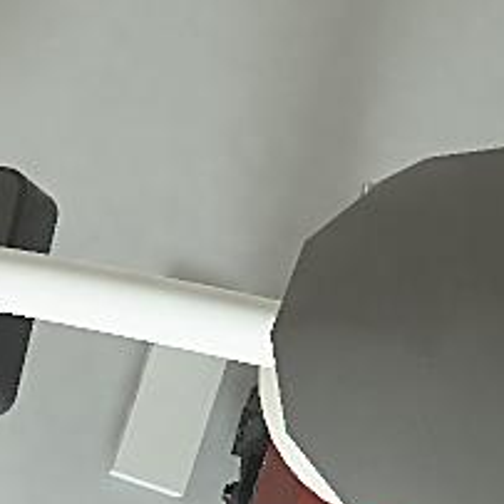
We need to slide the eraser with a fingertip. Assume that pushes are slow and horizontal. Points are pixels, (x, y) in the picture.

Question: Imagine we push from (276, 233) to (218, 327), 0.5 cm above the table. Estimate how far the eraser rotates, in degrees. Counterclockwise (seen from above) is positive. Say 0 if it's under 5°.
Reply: 0
